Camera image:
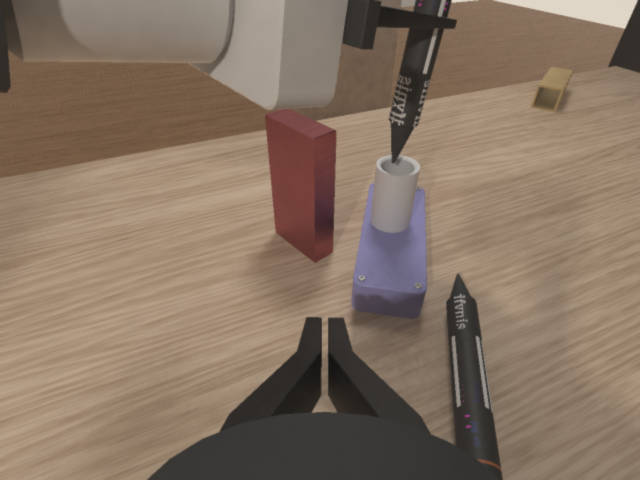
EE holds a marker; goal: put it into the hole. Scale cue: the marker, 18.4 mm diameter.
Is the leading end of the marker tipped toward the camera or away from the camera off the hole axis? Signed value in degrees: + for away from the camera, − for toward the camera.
-8
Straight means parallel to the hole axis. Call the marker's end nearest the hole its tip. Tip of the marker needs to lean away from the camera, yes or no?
Yes
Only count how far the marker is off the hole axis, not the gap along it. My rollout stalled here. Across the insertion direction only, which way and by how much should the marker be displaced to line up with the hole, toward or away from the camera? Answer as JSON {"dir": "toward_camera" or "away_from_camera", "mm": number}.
{"dir": "away_from_camera", "mm": 3.9}
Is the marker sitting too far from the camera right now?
No
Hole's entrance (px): (398, 165)
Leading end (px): (393, 163)
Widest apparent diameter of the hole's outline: 34 px
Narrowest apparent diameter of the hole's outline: 16 px
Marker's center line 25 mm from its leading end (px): (402, 125)
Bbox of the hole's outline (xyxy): [381, 157, 414, 173]
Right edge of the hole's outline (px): (415, 166)
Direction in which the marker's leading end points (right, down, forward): [-0.13, 0.83, 0.55]
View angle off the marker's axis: 70°
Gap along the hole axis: 3.3 mm
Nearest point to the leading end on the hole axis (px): (398, 160)
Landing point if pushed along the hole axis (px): (392, 167)
